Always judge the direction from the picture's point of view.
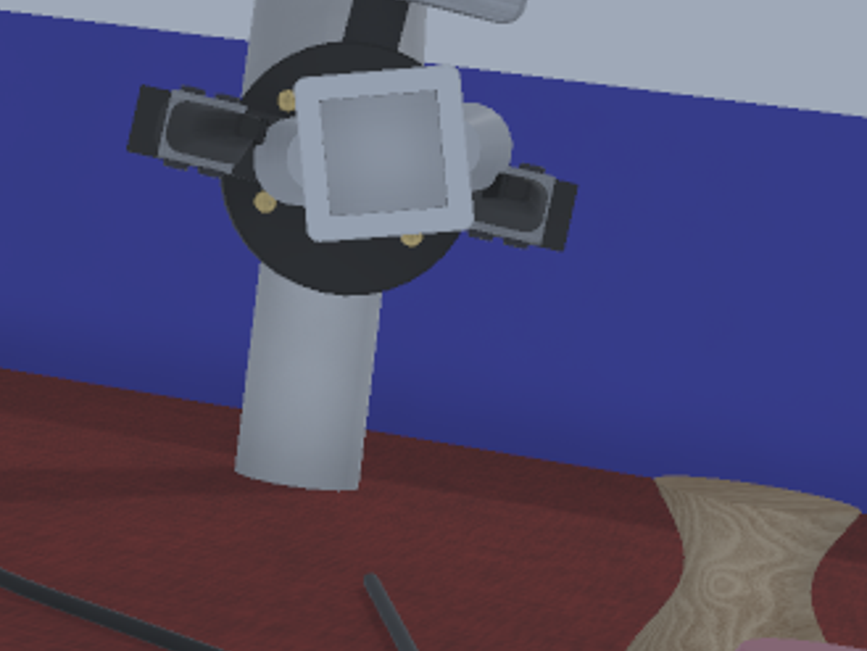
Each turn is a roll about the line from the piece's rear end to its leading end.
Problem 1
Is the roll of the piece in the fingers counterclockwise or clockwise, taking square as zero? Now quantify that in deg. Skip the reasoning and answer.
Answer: 18° counterclockwise

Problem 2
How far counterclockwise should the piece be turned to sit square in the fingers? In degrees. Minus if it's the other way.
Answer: -18
